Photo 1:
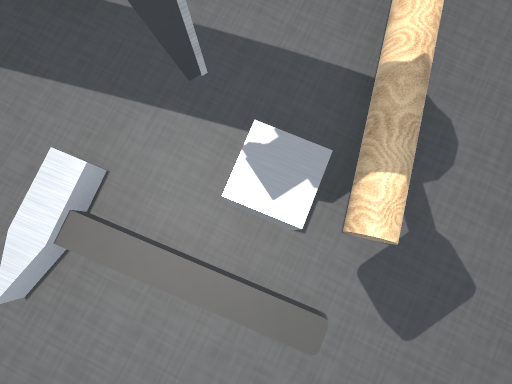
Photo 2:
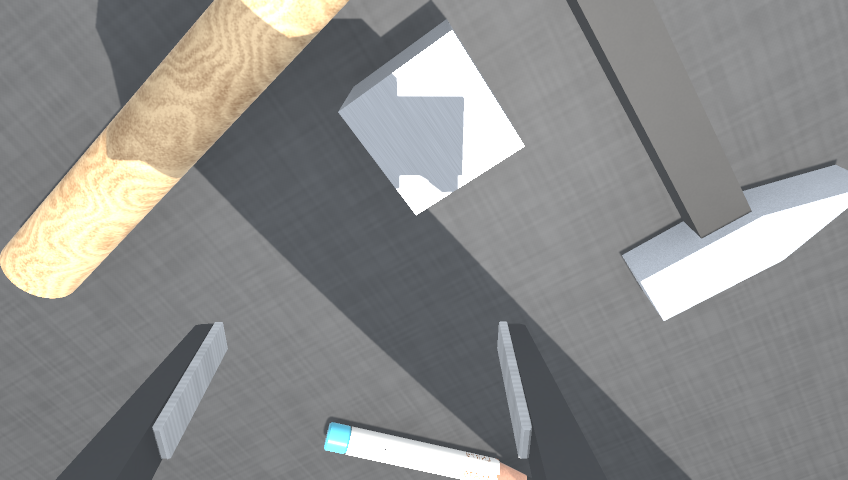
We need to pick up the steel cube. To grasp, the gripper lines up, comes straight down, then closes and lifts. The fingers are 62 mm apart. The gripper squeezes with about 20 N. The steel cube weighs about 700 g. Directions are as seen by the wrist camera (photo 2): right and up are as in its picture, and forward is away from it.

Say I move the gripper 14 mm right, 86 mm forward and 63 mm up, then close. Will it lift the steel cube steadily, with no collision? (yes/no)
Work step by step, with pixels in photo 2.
Open fingertips: (342, 131) and (504, 131)
Their height above the table: 18 mm
Way in: a finger hits the steel cube at (515, 151).
Answer: no

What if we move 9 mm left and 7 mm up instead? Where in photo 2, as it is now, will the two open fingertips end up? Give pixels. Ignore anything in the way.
(185, 304) and (457, 304)

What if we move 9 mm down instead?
(226, 375) and (497, 375)

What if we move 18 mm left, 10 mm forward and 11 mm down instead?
(167, 371) and (418, 371)

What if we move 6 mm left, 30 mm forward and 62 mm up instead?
(242, 98) and (462, 98)
